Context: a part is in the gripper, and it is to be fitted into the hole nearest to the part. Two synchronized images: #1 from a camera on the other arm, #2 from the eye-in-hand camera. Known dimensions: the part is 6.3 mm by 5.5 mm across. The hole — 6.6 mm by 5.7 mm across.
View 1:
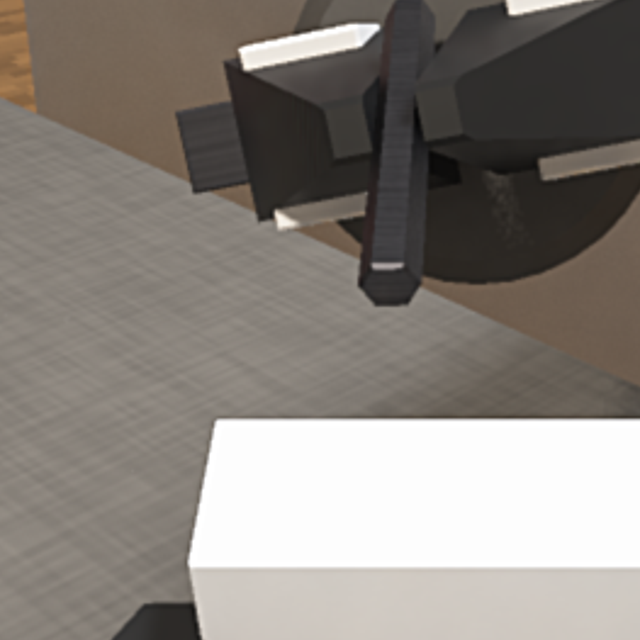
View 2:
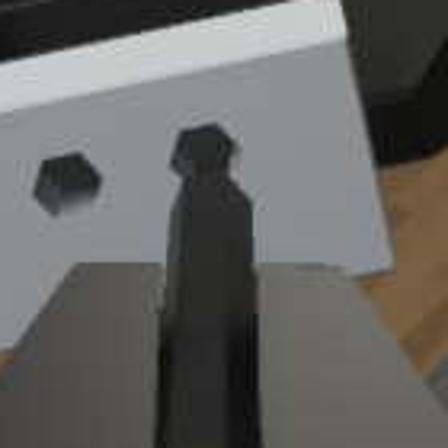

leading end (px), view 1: [389, 287]
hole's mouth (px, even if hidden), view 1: [392, 484]
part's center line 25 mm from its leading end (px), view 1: [400, 143]
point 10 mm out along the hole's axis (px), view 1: [397, 404]
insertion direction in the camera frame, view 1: [0.00, 0.61, -0.79]
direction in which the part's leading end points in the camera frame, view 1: [0.00, 0.61, -0.79]
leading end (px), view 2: [210, 206]
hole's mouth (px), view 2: [205, 157]
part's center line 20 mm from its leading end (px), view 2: [209, 306]
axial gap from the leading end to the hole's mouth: 23 mm
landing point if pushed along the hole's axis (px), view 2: [212, 118]
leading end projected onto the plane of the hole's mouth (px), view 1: [376, 458]

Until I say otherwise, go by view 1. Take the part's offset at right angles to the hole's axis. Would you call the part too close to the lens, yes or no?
Yes

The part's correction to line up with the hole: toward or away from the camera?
Away

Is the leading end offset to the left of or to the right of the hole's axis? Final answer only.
left

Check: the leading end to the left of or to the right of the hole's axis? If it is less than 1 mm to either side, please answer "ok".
left

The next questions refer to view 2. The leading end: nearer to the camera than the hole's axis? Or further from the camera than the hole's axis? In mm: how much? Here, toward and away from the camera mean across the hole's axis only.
3 mm nearer

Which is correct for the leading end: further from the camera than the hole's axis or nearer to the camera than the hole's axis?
nearer
